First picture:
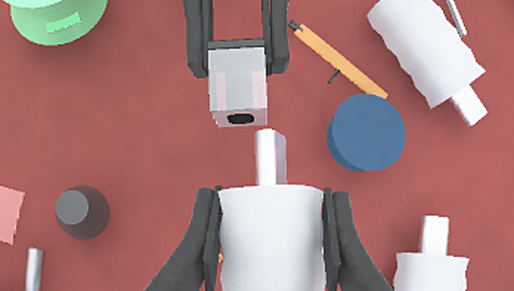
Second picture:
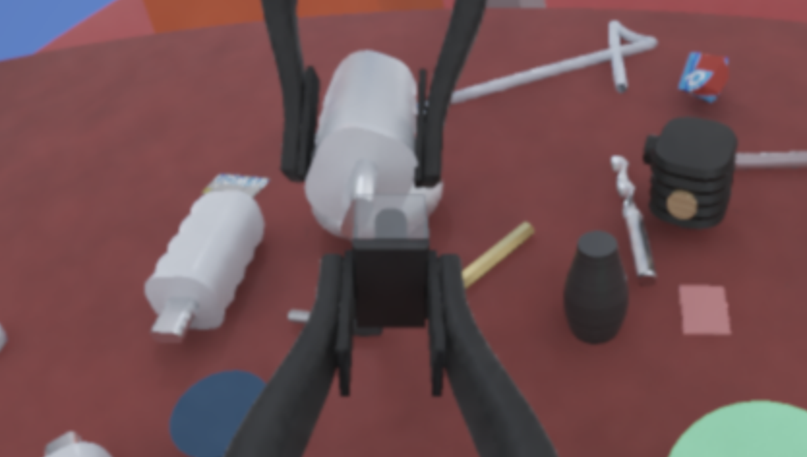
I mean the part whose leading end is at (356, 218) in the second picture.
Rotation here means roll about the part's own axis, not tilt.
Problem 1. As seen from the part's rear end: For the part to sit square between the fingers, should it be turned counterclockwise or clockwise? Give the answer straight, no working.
Clockwise

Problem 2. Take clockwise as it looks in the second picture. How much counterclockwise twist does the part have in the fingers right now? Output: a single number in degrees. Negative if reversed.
-21.4
